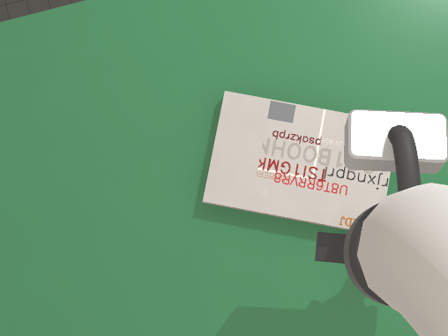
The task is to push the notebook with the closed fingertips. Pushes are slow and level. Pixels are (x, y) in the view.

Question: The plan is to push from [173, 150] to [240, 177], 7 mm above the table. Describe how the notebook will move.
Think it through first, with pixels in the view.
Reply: In the view, it goes mostly right.
The center of mass is at [300, 162].
The push's line passes below the center of mass.
Pushing right, below the center of mass, turns it counterclockwise.
Answer: It slides, and turns counterclockwise by about 10° (seen from above).
